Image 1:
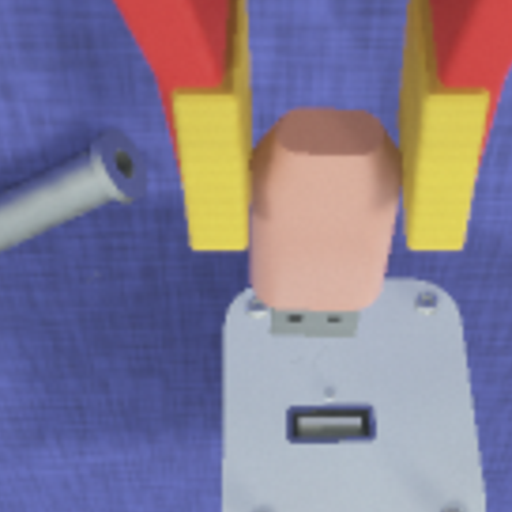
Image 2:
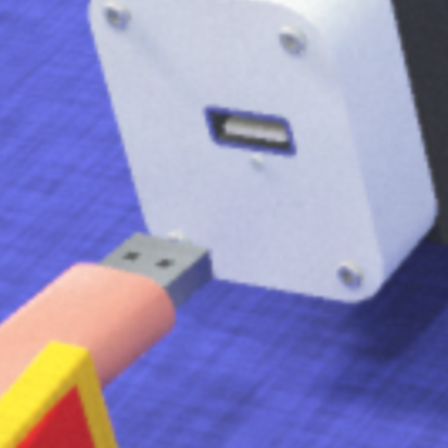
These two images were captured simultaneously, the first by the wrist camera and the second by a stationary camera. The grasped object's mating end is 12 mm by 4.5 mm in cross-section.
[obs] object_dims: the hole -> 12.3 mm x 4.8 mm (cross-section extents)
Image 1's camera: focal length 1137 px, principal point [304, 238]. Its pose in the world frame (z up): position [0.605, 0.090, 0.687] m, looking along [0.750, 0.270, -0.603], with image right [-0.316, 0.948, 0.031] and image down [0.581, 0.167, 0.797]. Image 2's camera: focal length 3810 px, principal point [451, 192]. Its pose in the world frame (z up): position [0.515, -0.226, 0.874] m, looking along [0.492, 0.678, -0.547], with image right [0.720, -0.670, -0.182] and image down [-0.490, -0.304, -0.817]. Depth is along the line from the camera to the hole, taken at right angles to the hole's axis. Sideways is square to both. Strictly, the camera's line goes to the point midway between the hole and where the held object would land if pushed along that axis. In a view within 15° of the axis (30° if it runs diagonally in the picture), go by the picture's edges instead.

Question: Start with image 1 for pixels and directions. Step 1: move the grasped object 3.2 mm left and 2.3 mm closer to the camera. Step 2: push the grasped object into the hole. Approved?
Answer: Not yet. That move goes the wrong way. Swing the grasped object's back end 6° farther from the camera, pivoting on its tip. Move the grasped object 3.2 mm right and 2.3 mm closer to the camera. Then guide it straight in.
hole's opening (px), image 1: [330, 423]
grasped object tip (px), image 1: [312, 322]
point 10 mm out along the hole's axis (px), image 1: [332, 391]
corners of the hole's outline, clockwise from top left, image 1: [291, 411], [368, 409], [370, 436], [291, 438]
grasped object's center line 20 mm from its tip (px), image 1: [319, 250]
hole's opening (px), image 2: [250, 130]
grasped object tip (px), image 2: [175, 254]
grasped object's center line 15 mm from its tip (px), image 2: [109, 309]
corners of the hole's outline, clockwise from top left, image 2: [208, 110], [284, 122], [291, 151], [216, 139]
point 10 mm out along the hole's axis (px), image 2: [211, 171]
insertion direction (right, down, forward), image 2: [0.48, -0.56, 0.68]
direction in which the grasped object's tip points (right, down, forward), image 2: [0.51, -0.46, 0.72]
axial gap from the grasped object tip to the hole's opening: 25.0 mm
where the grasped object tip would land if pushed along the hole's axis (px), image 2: [272, 148]
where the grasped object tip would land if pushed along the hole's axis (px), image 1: [311, 410]
